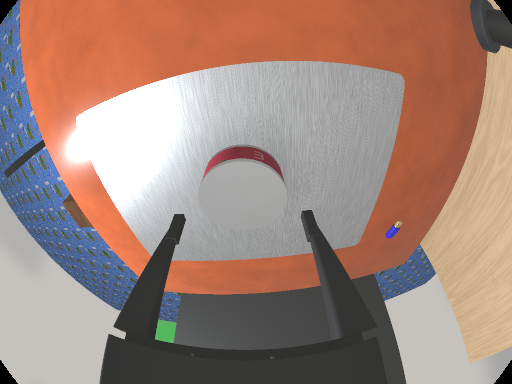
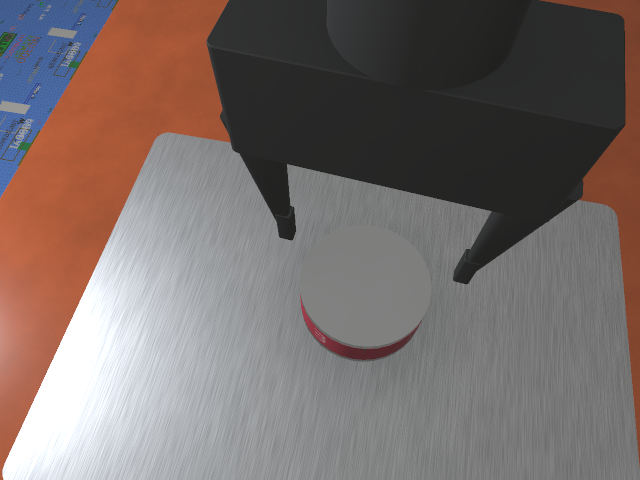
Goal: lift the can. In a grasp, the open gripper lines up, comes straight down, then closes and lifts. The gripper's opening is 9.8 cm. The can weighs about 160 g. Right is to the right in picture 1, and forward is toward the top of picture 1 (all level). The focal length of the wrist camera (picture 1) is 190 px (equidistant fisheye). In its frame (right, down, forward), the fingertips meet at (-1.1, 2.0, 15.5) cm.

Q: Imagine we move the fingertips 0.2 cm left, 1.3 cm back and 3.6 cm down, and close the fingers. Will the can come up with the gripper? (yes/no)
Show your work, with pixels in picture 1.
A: Open fingertips: (195, 201) and (290, 198)
Their height above the table: 2.6 cm
Way in: clear.
The fingers overlap it by 0.9 cm from their tips.
Width at the pads: 8.4 cm
Once gripped, the pads press on it about 5° from head-on.
Weight: about 160 g
Center of mass: (242, 189), 0.7 cm horizontally from the middle of where it's gripped
The pads can hold that.
Answer: yes

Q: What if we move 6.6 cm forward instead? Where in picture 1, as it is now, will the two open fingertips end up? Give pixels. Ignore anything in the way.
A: (164, 145) and (314, 139)

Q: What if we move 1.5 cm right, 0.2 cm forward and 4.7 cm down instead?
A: (209, 182) and (305, 179)
